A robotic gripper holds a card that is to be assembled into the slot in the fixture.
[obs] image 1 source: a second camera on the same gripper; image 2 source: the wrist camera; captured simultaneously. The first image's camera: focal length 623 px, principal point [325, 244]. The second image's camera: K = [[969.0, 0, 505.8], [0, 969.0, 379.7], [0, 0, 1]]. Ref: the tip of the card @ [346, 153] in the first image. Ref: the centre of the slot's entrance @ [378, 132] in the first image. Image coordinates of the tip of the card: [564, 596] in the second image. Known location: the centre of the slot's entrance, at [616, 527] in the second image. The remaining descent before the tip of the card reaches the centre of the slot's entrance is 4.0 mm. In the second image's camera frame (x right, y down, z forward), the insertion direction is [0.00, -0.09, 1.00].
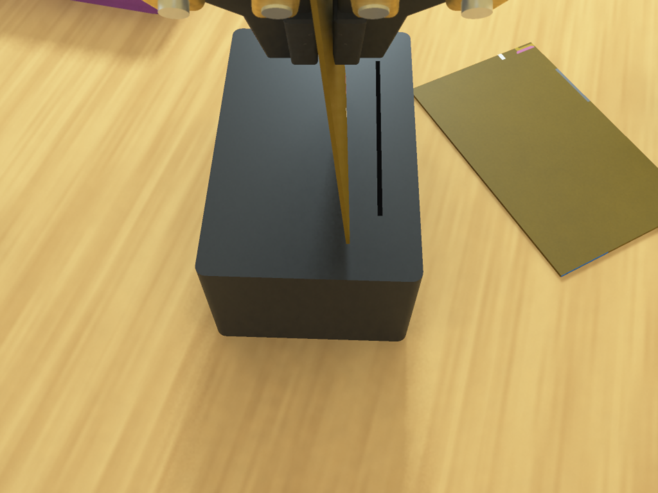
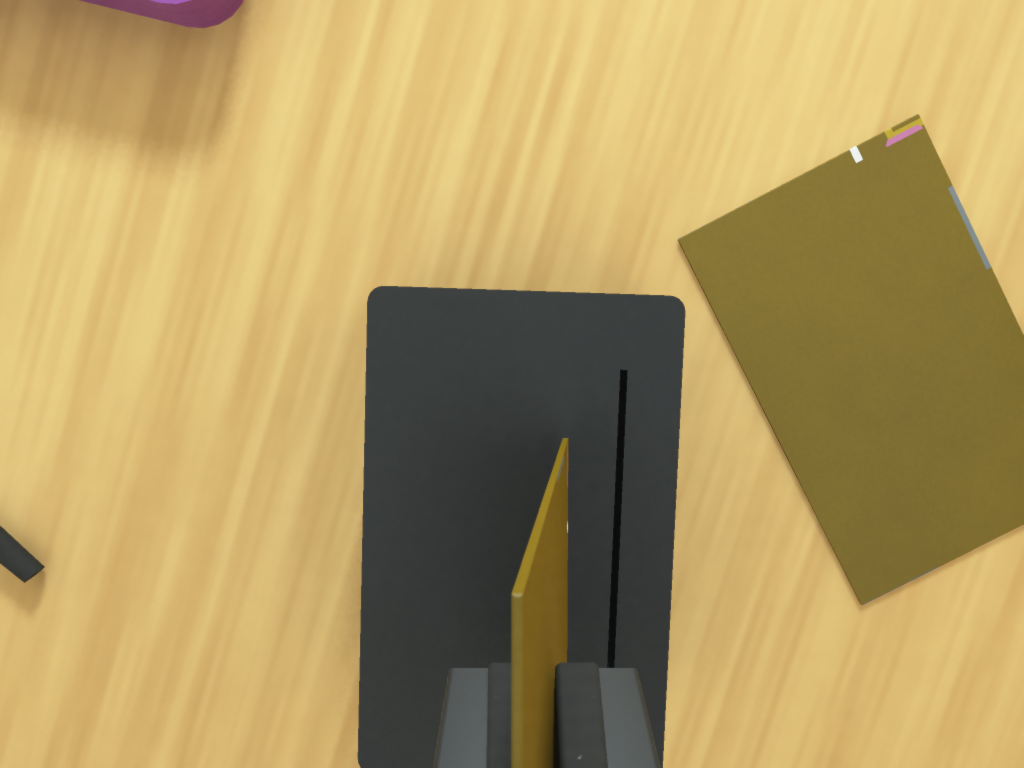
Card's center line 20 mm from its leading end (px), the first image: [339, 97]
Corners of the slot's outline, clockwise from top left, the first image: [375, 63], [380, 63], [382, 212], [377, 212]
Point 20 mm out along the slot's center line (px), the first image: [384, 76]
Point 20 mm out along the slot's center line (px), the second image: [632, 559]
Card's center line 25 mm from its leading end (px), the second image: [557, 650]
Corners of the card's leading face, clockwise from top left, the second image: [563, 445], [568, 446], [566, 743], [561, 743]
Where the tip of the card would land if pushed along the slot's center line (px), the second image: [563, 589]
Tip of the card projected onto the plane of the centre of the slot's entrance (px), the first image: [345, 163]
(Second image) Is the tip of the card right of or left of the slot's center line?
Left
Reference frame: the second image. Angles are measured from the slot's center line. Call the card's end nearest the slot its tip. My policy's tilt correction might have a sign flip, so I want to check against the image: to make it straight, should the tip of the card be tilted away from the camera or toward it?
The tip should be tilted toward the camera.
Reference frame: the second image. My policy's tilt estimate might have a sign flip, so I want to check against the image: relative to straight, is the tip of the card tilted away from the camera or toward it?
The tip is tilted away from the camera.
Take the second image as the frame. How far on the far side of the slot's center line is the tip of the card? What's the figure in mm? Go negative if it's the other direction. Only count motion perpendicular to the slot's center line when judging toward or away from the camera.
7.5
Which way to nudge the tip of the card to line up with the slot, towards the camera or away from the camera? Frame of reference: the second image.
Towards
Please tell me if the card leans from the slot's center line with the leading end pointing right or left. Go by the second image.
Right
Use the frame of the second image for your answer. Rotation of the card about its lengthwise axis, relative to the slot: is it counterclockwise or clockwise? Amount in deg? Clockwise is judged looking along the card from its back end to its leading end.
1.9° counterclockwise
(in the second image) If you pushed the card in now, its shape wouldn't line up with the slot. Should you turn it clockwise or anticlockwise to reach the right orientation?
Turn it clockwise.
